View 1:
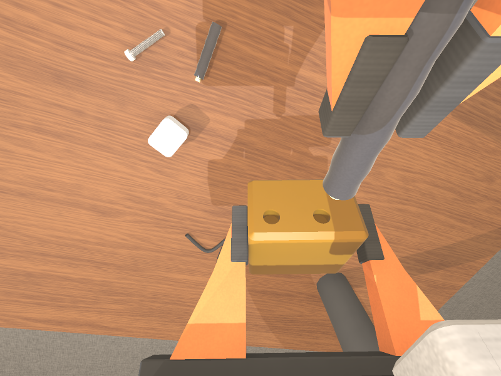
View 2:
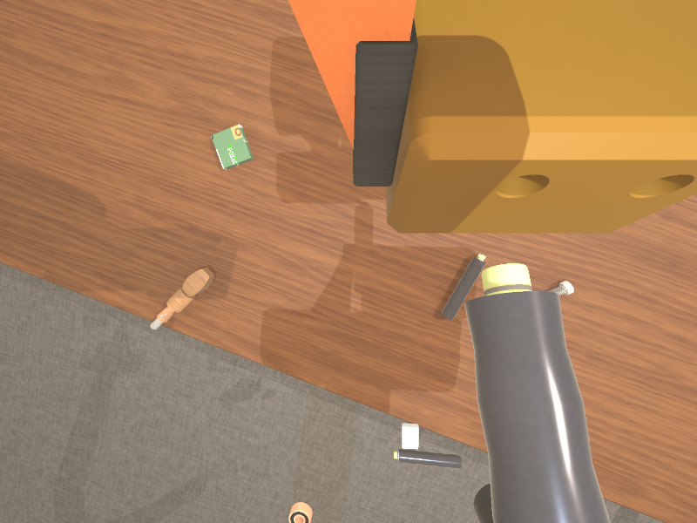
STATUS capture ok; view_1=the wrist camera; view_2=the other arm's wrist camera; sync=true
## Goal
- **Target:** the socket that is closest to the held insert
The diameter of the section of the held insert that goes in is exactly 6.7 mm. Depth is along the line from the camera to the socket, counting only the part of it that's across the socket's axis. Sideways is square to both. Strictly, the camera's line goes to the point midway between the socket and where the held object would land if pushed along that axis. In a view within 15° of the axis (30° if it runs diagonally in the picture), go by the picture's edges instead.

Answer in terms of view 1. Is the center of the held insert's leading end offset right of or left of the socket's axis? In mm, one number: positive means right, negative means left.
1.4

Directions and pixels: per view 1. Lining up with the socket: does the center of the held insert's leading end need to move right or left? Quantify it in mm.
left, 1.4 mm

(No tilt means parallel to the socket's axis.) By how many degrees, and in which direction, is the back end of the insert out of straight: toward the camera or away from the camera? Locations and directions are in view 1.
3°, toward the camera

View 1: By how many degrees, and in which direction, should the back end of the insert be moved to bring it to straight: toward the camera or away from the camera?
3°, away from the camera

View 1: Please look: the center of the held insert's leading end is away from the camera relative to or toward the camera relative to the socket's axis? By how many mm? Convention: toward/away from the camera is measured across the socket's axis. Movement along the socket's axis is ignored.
away, 4.1 mm

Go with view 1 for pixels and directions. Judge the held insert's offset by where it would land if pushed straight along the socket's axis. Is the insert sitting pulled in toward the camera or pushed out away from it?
Pushed out away from the camera, 4.1 mm.
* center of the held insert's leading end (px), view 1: (336, 193)
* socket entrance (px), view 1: (321, 216)
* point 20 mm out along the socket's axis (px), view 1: (334, 187)
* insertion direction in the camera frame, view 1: [0.00, 0.62, 0.78]
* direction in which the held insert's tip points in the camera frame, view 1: [0.02, 0.58, 0.81]
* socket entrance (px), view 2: (522, 187)
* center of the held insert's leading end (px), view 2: (503, 269)
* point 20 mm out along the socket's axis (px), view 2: (542, 312)
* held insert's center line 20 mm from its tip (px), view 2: (528, 408)
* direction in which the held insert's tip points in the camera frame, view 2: [-0.02, -0.95, 0.32]
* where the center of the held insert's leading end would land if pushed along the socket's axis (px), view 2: (493, 195)
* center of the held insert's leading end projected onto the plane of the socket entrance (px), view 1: (327, 210)
